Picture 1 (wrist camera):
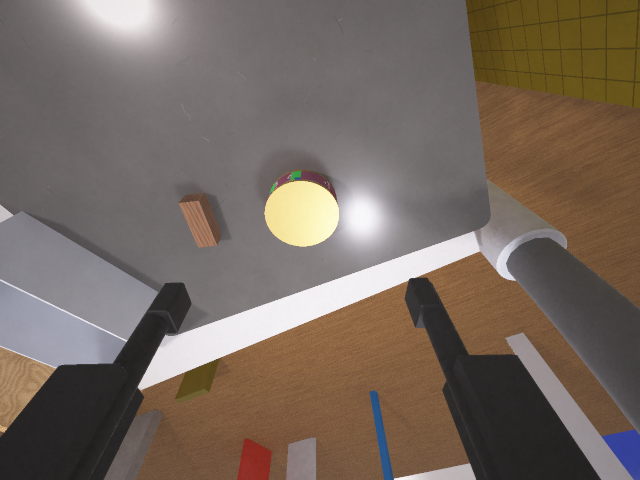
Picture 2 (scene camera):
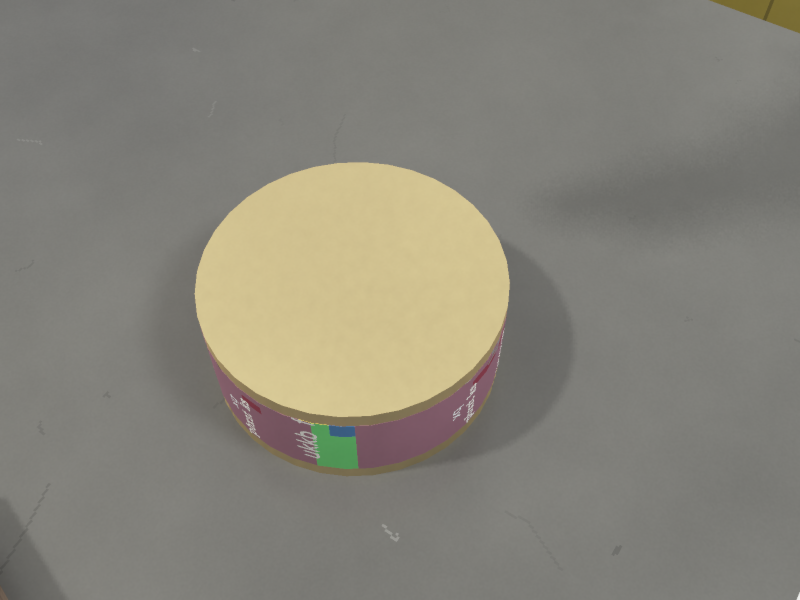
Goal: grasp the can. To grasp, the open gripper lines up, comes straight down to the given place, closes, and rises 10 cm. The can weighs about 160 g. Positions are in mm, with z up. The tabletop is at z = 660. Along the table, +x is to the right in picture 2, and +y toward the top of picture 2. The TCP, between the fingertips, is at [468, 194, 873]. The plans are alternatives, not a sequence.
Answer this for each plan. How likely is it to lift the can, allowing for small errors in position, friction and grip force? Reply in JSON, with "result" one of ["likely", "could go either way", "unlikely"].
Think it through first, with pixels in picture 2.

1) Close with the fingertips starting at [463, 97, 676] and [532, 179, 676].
Open fingertips: [234, 460] and [482, 217]
Their height above the table: 16 mm
Way in: clear.
The fingers overlap it by 19 mm from their tips.
Width at the pads: 84 mm
Once gripped, the pads press on it head-on.
Weight: about 160 g
Center of mass: [355, 313], 6 mm horizontally from the middle of where it's gripped
The pads can hold that.
Answer: {"result": "likely"}

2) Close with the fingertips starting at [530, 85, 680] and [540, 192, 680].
Open fingertips: [495, 496] and [506, 177]
Their height above the table: 20 mm
Way in: clear.
The fingers overlap it by 15 mm from their tips.
They meet a corner or a slope.
That's too steep for friction to hold.
Answer: {"result": "unlikely"}

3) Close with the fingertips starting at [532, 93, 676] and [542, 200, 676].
Open fingertips: [500, 472] and [509, 167]
Their height above the table: 16 mm
Way in: clear.
The fingers overlap it by 19 mm from their tips.
They only catch its edge, so the first finger pushes it aside.
Answer: {"result": "unlikely"}
